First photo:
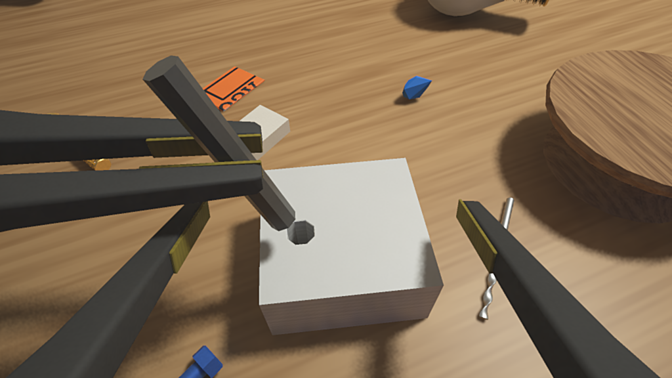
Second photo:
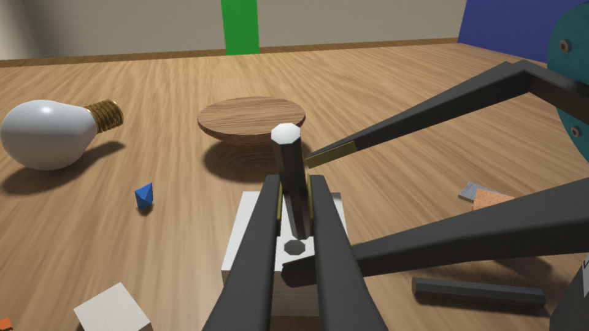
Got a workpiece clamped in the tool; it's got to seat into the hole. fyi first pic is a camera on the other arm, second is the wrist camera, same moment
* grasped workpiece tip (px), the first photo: (283, 219)
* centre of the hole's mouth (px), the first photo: (300, 232)
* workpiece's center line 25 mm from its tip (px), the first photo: (241, 167)
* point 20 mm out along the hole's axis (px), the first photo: (294, 197)
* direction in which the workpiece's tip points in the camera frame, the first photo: [0.37, 0.62, 0.70]
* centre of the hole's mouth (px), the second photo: (294, 247)
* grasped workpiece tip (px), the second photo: (301, 231)
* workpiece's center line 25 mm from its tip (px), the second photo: (296, 197)
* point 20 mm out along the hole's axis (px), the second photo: (294, 211)
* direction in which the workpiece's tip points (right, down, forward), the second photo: [0.10, 0.64, 0.76]
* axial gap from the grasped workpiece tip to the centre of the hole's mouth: 1.3 cm
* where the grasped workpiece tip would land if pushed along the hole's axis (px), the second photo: (301, 254)
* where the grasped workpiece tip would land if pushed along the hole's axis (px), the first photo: (288, 241)
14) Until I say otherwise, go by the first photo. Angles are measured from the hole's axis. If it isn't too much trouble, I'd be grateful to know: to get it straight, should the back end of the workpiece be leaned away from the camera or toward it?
Toward
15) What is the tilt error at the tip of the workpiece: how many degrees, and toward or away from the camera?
8° toward the camera
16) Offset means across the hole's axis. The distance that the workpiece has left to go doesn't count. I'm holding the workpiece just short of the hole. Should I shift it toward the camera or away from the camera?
I should shift it away from the camera.
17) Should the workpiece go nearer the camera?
No
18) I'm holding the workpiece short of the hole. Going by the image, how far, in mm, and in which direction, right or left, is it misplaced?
5 mm, left
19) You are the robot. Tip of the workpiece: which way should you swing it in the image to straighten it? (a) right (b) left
b
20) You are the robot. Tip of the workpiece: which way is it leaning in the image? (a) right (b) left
a
